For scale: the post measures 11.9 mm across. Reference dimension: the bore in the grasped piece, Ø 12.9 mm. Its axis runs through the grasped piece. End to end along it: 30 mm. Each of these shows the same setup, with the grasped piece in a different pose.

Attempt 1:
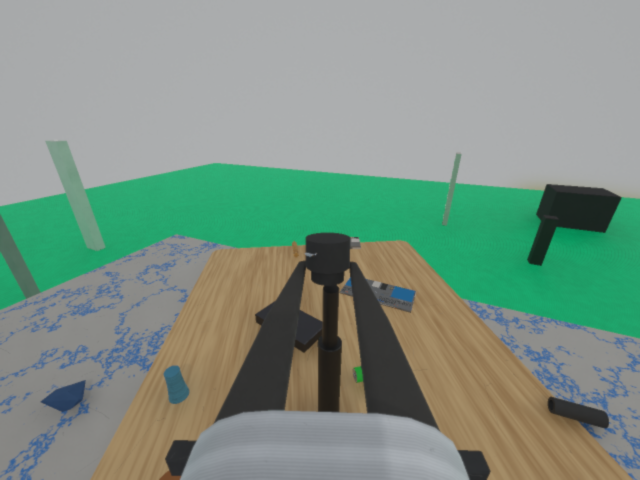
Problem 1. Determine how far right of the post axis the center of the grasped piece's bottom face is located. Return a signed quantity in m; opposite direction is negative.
-0.0026
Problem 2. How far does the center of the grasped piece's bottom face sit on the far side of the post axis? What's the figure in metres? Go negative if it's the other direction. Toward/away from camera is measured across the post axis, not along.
-0.0005
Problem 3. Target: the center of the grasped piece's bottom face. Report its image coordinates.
[327, 279]

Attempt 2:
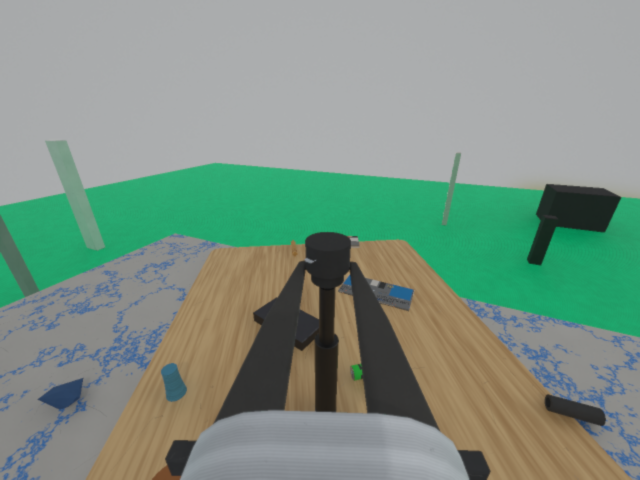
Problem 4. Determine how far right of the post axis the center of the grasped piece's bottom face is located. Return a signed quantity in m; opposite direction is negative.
0.0000
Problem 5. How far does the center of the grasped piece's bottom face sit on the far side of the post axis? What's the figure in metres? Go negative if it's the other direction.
0.0001
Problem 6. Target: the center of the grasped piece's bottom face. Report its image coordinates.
[327, 279]

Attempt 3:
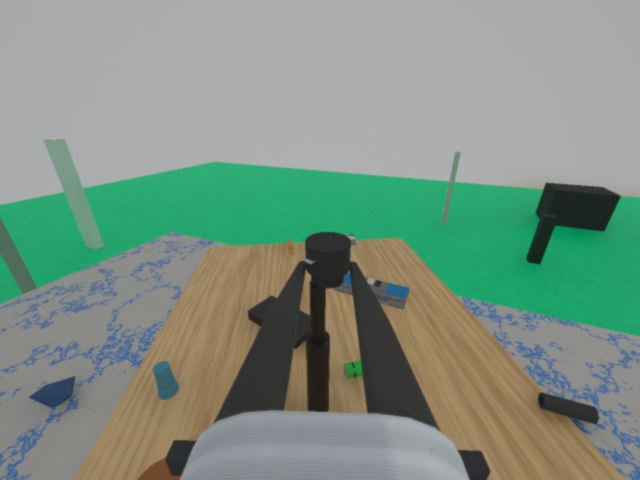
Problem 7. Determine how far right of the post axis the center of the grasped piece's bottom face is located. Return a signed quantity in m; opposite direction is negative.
0.0070
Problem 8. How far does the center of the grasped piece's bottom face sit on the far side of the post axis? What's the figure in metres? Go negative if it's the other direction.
0.0006
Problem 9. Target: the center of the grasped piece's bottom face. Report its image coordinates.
[327, 279]

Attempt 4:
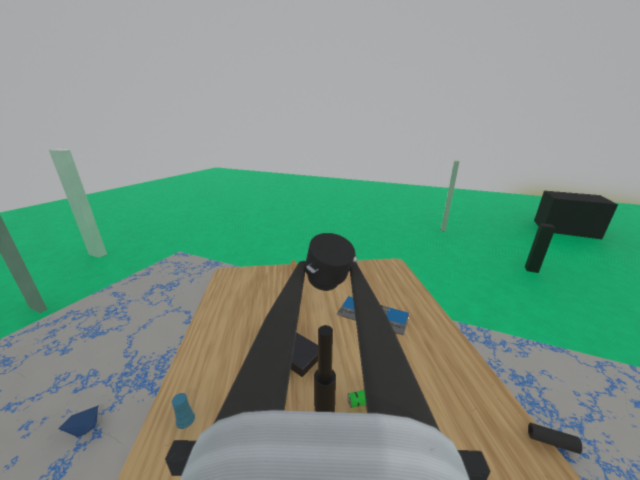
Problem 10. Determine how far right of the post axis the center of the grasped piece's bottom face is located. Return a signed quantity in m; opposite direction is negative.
-0.0019
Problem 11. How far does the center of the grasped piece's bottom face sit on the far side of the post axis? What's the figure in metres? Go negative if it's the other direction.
0.0001
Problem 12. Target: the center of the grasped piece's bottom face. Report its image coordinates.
[323, 278]

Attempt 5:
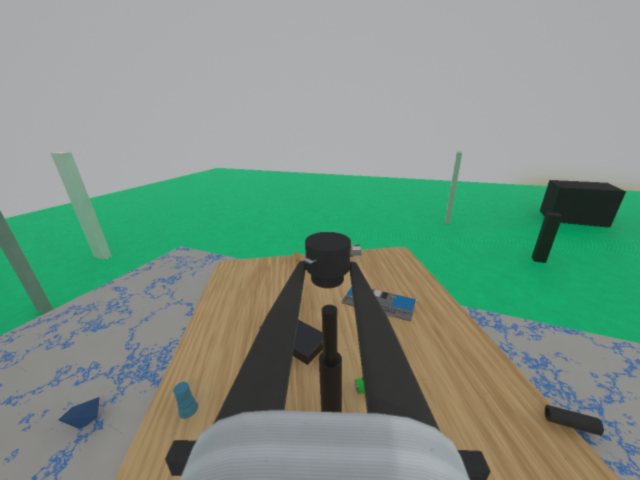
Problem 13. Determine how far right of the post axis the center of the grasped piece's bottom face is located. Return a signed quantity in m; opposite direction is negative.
-0.0010
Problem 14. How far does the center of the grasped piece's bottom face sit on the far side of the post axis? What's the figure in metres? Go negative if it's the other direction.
-0.0011
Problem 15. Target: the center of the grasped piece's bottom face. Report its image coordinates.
[327, 279]

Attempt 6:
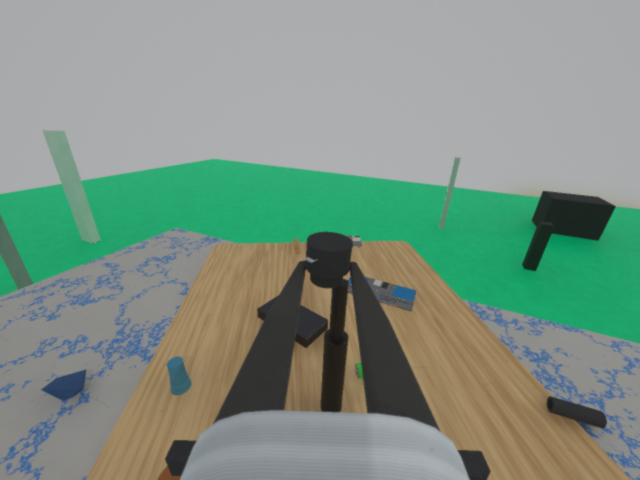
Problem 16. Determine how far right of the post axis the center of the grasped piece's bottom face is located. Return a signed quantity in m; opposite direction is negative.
-0.0103
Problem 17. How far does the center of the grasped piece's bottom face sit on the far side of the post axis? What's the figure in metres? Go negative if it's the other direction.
-0.0023
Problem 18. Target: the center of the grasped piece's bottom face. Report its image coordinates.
[326, 279]

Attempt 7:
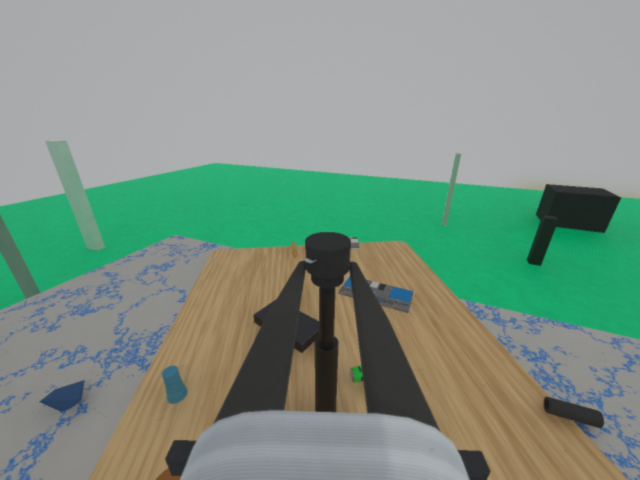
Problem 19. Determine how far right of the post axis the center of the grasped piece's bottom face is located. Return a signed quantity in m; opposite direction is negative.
0.0000
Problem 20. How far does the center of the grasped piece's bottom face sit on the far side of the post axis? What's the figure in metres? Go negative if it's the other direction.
0.0000
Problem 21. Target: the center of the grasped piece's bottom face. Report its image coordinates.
[327, 279]

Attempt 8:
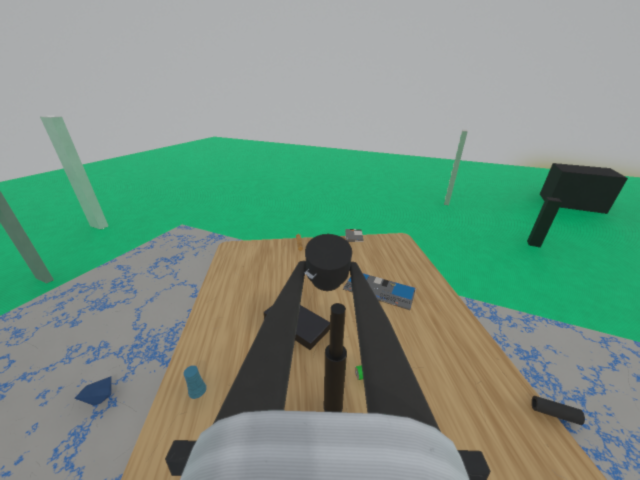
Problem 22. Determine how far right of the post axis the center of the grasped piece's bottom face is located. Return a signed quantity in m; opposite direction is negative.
-0.0092
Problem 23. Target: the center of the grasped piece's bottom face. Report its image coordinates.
[326, 277]
